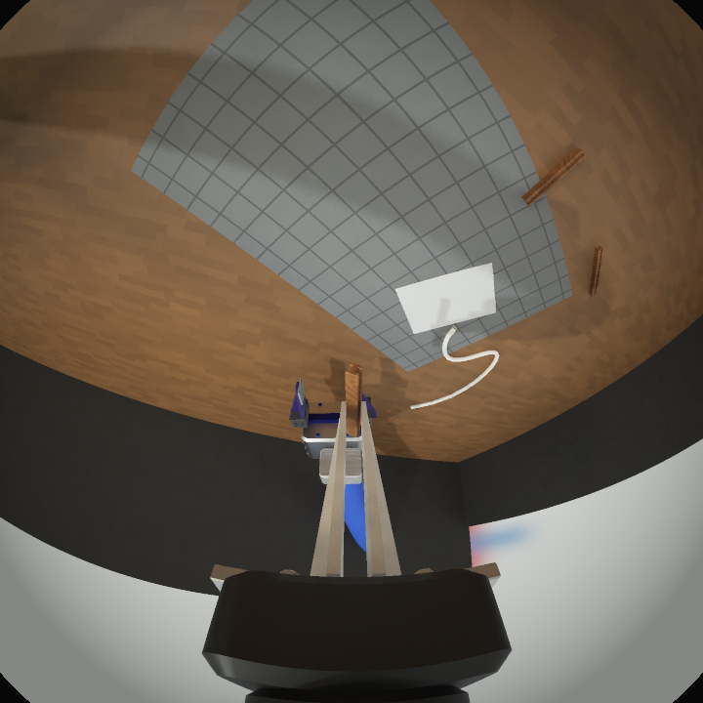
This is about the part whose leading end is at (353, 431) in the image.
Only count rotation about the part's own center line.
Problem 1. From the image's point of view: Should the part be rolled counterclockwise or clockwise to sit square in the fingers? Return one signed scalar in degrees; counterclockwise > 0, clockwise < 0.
24
